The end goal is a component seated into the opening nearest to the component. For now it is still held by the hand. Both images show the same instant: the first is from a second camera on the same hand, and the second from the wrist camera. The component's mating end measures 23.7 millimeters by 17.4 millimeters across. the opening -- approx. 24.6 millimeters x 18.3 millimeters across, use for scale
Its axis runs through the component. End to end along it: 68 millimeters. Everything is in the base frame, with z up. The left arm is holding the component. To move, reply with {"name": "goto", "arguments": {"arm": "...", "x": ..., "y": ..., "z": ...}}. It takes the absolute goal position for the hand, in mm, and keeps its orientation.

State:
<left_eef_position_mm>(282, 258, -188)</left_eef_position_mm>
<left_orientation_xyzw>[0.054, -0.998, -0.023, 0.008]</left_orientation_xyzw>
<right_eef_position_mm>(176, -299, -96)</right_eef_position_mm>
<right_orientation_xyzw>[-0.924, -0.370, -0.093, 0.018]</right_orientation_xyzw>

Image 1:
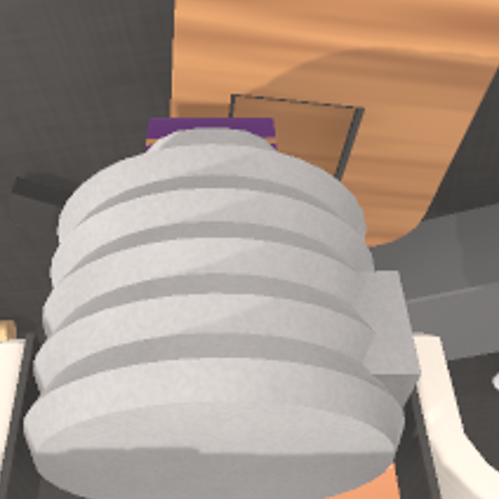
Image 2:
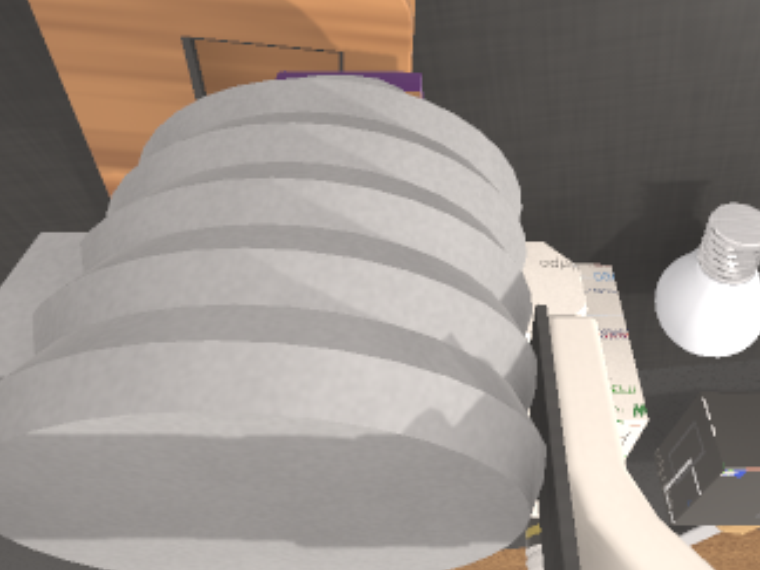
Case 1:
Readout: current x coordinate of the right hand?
176 mm
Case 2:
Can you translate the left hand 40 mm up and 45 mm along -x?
{"name": "goto", "arguments": {"arm": "left", "x": 237, "y": 258, "z": -148}}
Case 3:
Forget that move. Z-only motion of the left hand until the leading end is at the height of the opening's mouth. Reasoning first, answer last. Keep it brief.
Now at (282, 258, -188)
Move by (0, 0, -4)
x: 282 + 0 = 282
y: 258 + 0 = 258
z: -188 - 4 = -192
So: {"name": "goto", "arguments": {"arm": "left", "x": 282, "y": 258, "z": -192}}
